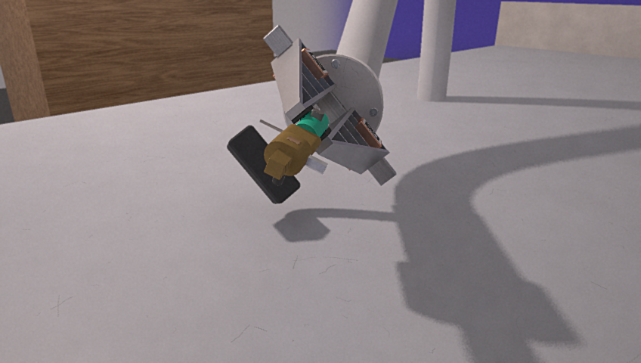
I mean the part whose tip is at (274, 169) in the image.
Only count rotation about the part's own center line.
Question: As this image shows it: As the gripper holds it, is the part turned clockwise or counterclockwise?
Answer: counterclockwise
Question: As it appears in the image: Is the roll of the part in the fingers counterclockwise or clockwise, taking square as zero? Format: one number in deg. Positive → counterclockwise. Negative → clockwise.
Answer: 25.7
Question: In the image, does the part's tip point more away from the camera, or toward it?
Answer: toward
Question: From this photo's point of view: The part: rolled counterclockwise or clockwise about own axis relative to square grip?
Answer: counterclockwise
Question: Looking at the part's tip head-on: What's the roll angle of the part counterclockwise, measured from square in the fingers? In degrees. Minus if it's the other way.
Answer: 25.7
